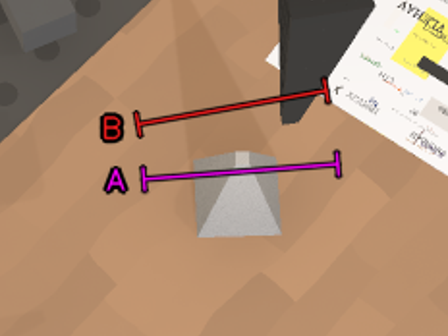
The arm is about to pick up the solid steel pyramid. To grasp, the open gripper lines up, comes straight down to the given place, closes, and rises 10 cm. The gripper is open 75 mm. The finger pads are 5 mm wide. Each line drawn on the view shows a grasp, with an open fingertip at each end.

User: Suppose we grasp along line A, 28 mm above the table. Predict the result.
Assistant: It's held firmly, and lifts cleanly.
